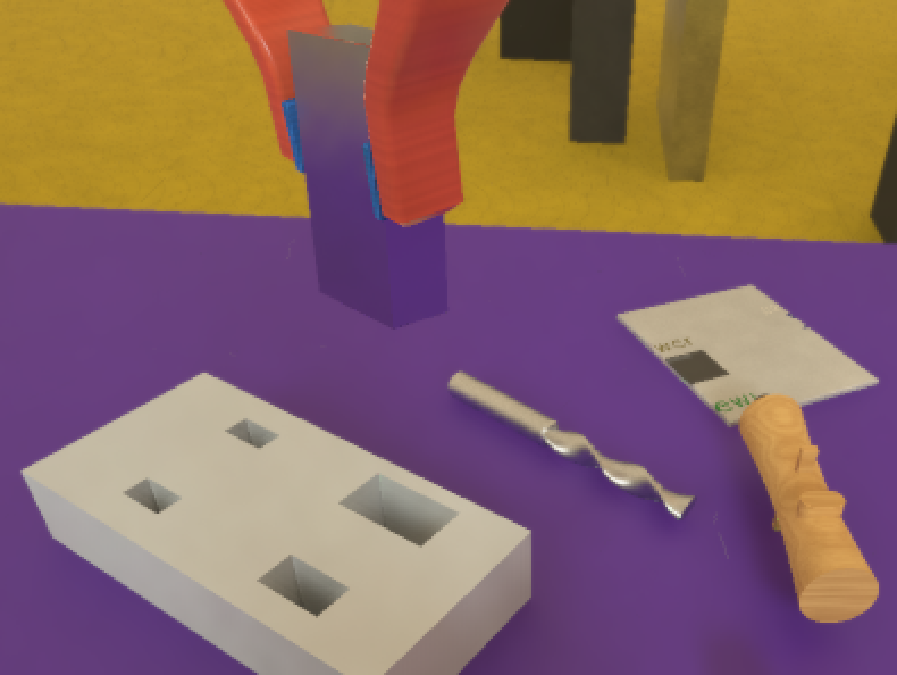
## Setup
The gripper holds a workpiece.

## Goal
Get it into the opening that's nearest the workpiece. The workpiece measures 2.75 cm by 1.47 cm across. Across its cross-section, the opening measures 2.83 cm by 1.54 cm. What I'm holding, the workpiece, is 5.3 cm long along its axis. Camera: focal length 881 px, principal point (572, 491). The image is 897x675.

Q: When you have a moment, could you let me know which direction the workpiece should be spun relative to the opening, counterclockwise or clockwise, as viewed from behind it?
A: Counterclockwise
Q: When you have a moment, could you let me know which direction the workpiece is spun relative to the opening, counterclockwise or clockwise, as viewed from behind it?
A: Clockwise
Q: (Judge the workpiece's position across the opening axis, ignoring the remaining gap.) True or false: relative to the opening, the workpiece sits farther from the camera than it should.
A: True
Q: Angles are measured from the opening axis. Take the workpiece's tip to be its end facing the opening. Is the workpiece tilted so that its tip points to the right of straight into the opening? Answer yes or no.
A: no
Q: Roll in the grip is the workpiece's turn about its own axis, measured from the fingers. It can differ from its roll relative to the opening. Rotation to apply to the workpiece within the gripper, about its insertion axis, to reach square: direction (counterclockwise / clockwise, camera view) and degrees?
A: clockwise, 5°
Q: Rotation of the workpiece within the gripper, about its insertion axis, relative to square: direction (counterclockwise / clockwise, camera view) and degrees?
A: counterclockwise, 5°
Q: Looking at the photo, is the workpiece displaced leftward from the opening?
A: No
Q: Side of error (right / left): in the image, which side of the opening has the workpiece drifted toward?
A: Right
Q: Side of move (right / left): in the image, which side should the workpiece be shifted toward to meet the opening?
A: Left
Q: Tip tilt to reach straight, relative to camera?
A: 6° away from the camera.
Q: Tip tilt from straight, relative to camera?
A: 6° toward the camera.
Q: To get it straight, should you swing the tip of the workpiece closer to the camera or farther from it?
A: farther
